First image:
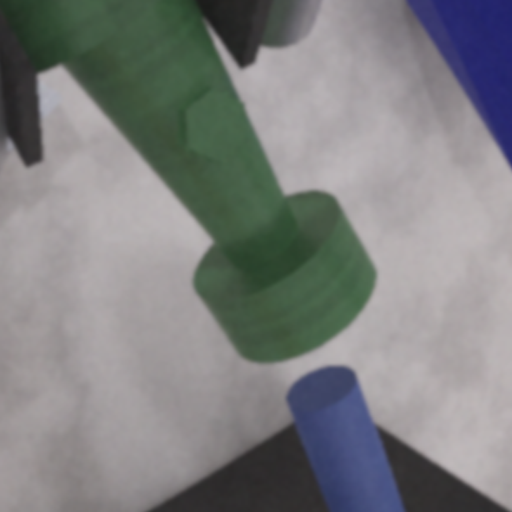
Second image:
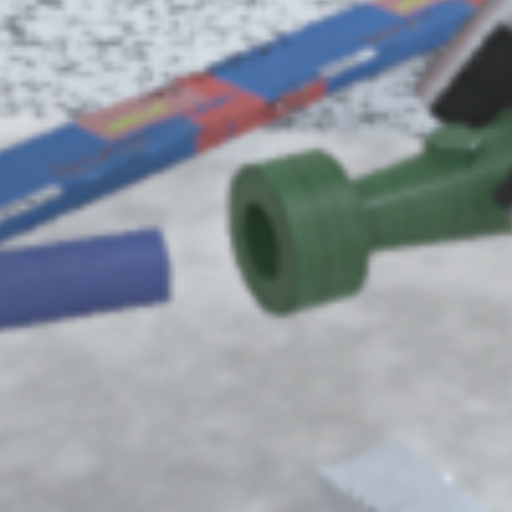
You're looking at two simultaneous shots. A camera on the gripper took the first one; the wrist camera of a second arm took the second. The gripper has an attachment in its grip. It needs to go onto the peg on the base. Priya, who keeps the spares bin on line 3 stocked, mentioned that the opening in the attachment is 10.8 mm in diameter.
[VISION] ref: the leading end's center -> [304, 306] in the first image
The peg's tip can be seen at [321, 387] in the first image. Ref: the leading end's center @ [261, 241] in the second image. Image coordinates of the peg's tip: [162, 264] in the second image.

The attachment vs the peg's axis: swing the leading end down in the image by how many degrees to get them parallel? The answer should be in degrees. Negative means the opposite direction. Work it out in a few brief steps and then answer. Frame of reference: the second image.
Leading end at [261, 241]
30 mm back along its center line: [450, 193]
If it were straight, that would be at [468, 208]
The difference has a component of 18.0 px up in the image
At about 7.14 px/mm, that's 18.0 / 7.14 = 2.5 mm
Its back end leans asin(2.5 / 30) = 5° that way, so its leading end points down in the image
=> -5

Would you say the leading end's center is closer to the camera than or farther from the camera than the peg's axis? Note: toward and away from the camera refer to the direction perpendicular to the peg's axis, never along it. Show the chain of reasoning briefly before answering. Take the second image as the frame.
The second image: leading end at [261, 241], peg at [162, 264]
The first image: leading end at [304, 306], peg at [321, 387]
Let g be the gap along the axis, d the offset away from the second image's camera, and s the offset downward in the second image
s ≈ -0.9 mm
In the second image it looks 13.3 mm out along the axis: 0.98 g - 0.21 d = 13.3
In the first image it looks 1.7 mm across the axis (right is positive): -0.98 d + 0.19 s = 1.7
Solving: g = 13.2 mm, d = -1.9 mm
=> closer

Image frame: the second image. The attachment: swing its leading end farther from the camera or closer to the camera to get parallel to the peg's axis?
farther
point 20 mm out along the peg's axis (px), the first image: [273, 262]
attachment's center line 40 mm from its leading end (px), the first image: [138, 46]
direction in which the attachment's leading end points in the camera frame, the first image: [0.55, 0.80, 0.24]
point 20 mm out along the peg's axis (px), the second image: [306, 241]
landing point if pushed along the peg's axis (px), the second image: [164, 257]
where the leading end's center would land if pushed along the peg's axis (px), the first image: [335, 387]
